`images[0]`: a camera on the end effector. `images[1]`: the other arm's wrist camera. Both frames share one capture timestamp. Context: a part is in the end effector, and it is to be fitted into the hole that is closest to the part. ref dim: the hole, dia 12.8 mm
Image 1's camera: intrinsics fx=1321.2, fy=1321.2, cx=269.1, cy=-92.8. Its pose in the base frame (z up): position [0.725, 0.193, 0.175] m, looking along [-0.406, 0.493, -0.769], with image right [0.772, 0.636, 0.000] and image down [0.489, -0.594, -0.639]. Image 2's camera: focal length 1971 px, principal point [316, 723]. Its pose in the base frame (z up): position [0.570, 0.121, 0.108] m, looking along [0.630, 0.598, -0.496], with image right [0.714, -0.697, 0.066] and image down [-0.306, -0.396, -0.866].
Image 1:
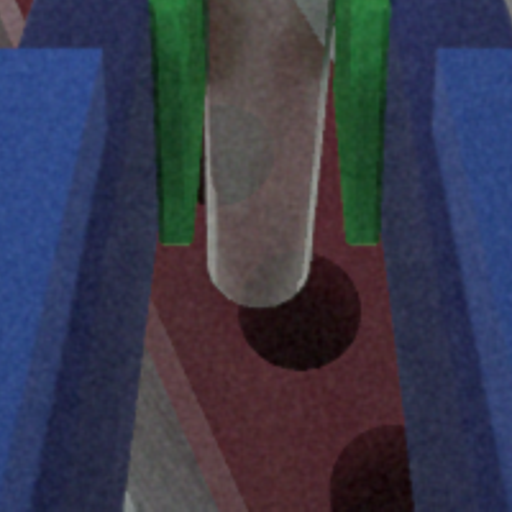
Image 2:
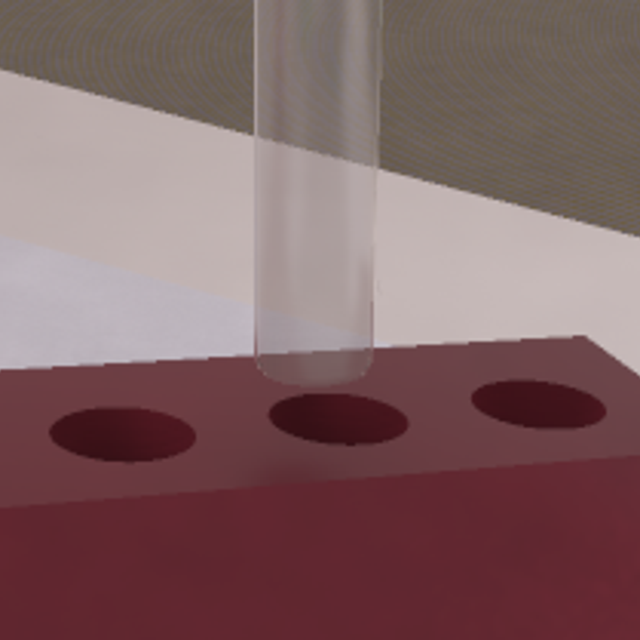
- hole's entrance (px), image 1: [299, 309]
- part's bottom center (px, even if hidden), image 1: [258, 264]
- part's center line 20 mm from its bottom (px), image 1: [262, 157]
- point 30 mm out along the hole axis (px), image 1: [305, 168]
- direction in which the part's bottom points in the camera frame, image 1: [-0.03, 0.68, 0.73]
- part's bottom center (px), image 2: [313, 369]
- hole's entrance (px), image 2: [338, 418]
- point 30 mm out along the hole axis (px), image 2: [364, 77]
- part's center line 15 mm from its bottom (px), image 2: [315, 195]
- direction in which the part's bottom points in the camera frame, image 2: [-0.01, 0.88, 0.47]
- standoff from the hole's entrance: 5.9 mm
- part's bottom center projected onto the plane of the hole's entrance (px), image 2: [308, 432]
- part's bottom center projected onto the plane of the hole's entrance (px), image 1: [258, 288]
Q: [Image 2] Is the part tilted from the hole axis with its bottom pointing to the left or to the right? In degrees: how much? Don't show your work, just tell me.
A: 3 degrees right
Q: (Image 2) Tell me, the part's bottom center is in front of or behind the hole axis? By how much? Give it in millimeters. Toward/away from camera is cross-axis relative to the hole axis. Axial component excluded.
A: 4.0 mm in front
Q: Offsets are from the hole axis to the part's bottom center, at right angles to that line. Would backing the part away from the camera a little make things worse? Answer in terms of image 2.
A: No
